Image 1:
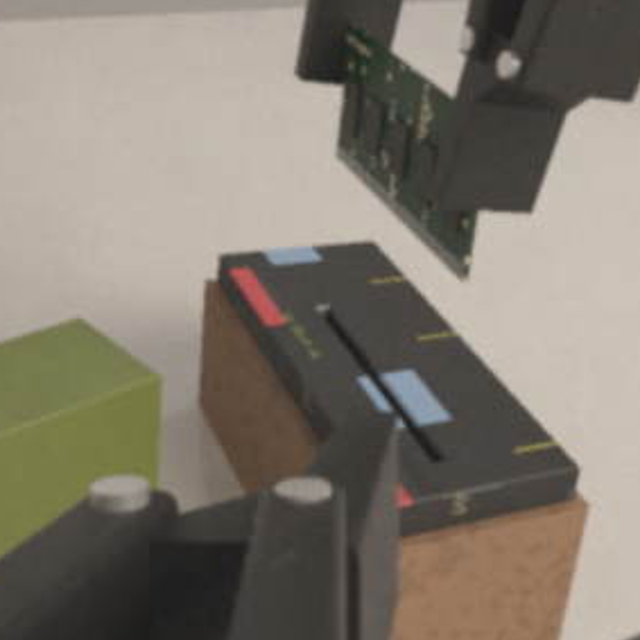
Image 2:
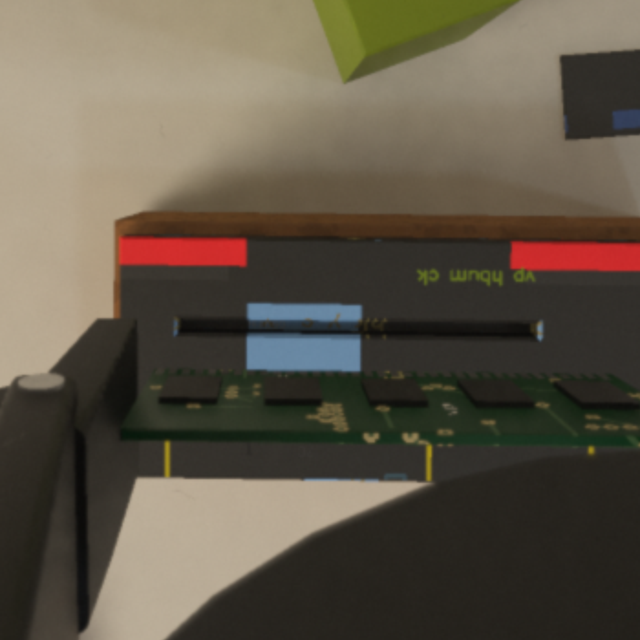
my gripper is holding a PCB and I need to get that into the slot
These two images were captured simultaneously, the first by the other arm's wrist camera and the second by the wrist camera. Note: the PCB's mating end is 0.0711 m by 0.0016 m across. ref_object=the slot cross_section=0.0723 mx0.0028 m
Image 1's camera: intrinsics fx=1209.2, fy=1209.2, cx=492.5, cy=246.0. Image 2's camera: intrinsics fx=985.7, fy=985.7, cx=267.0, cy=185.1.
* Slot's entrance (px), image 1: (375, 376)
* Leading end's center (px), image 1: (395, 214)
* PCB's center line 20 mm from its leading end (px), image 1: (405, 134)
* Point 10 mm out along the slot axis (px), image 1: (380, 342)
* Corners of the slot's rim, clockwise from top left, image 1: (318, 308), (328, 307), (444, 458), (433, 460)
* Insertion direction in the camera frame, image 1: [-0.15, 0.89, 0.42]
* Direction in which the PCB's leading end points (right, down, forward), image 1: [-0.14, 0.90, 0.41]
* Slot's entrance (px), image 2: (357, 328)
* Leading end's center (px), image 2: (382, 376)
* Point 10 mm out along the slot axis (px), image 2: (361, 337)
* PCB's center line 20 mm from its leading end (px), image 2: (399, 407)
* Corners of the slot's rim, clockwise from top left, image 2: (179, 319), (536, 323), (536, 338), (179, 333)
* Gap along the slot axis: 44.4 mm
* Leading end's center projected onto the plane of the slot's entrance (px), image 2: (360, 329)
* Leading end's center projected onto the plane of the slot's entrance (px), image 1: (375, 375)
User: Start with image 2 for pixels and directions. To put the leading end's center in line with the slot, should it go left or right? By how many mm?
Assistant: 0.5 mm left
